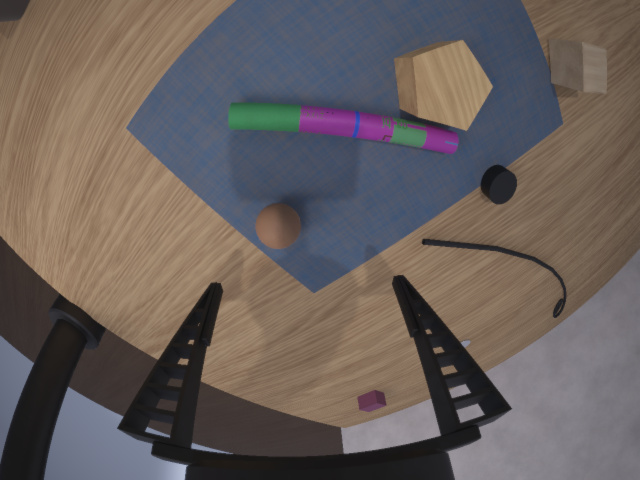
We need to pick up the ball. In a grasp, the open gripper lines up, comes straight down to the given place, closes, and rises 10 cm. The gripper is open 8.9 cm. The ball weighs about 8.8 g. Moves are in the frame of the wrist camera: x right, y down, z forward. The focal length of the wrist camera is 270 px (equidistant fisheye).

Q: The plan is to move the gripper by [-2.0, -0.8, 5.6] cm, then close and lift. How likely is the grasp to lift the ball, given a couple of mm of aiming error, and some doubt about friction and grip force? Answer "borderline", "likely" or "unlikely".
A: unlikely

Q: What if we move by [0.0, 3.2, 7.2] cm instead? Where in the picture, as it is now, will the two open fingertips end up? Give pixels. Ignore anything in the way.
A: [255, 310] and [367, 305]

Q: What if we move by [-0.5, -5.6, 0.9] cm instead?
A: [220, 182] and [379, 176]
